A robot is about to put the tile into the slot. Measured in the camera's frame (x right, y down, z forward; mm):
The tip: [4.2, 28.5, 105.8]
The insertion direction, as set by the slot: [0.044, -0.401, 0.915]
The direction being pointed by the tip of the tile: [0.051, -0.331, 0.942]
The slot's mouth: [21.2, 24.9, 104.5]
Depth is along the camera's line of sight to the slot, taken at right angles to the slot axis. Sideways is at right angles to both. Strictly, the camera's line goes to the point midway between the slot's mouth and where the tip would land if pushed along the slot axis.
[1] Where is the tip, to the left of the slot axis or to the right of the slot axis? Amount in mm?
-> Left, 17.4 mm
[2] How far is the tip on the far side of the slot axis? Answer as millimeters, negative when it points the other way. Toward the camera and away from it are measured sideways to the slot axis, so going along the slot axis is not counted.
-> 1.5
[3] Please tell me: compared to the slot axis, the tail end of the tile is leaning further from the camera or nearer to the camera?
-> Nearer
